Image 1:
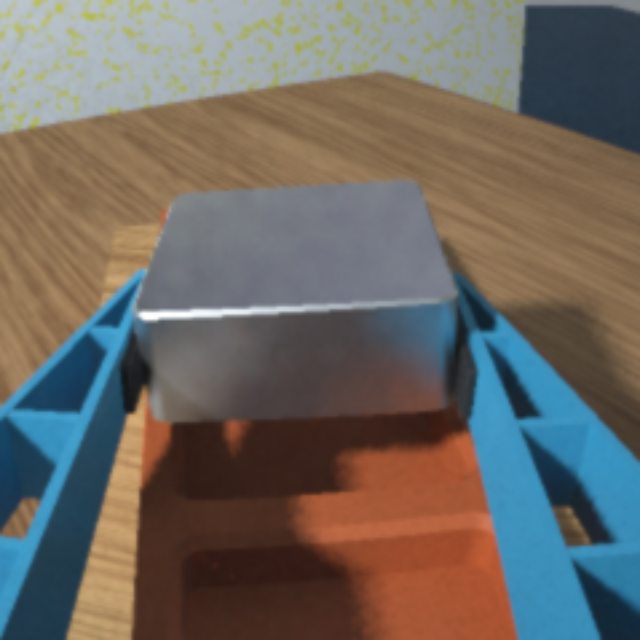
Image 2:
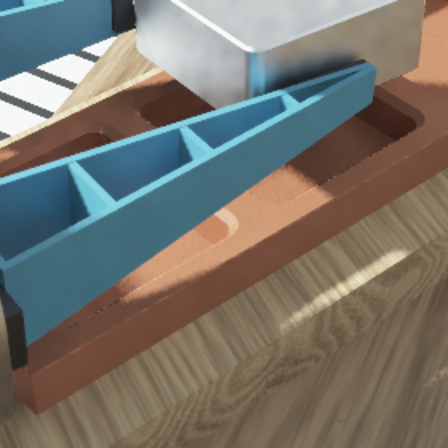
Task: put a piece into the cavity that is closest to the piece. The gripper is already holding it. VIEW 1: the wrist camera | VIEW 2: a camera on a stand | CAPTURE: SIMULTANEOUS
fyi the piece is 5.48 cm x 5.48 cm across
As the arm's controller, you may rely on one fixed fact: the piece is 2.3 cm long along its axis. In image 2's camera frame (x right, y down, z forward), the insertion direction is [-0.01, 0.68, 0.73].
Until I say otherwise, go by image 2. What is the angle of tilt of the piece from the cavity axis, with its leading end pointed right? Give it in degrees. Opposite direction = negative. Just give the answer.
+3
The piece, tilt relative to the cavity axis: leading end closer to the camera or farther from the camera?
closer
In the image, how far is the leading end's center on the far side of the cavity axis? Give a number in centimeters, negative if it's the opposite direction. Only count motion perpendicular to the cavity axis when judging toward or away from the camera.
+0.16
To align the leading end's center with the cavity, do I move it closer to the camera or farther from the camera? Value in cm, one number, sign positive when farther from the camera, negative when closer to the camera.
-0.16
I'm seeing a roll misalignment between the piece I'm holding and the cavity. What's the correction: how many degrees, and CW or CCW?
7° CCW
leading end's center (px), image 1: [301, 338]
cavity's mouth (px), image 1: [311, 400]
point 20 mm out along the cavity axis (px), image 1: [313, 319]
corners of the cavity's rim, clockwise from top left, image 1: [181, 339], [408, 327], [474, 472], [179, 494]
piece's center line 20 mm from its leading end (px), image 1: [295, 250]
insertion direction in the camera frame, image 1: [0.01, 0.92, 0.39]
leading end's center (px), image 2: [275, 57]
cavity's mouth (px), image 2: [278, 111]
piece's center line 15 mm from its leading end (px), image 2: [276, 4]
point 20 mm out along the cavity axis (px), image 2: [283, 46]
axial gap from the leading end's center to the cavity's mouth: 1.55 cm
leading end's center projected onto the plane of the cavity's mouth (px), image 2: [272, 107]
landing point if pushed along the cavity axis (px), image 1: [300, 401]
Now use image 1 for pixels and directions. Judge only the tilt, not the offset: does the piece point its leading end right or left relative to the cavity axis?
right
